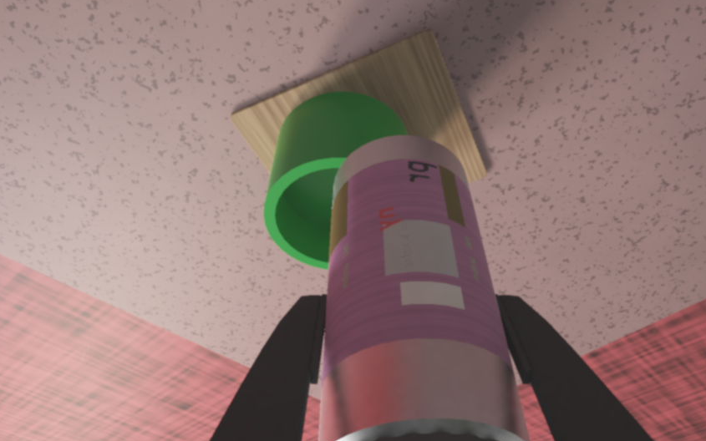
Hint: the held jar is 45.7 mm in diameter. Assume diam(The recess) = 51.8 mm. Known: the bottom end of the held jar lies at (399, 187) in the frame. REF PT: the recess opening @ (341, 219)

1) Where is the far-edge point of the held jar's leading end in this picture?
(398, 230)
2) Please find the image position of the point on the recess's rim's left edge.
(275, 220)
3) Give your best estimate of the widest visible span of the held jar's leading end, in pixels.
121 px
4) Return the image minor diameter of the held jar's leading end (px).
92 px
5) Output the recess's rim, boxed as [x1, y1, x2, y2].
[275, 167, 406, 263]
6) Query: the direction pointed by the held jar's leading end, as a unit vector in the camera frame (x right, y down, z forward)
[-0.01, -0.66, 0.75]
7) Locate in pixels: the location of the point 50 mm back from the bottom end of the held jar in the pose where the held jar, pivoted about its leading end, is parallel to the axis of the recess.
(410, 303)
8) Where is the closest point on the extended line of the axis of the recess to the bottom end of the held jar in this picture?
(340, 240)
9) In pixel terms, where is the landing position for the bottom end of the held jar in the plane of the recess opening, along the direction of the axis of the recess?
(398, 166)
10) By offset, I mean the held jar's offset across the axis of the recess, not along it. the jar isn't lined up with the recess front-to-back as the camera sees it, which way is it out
forward, toward the camera
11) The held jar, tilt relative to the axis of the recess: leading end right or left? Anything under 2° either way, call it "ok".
ok
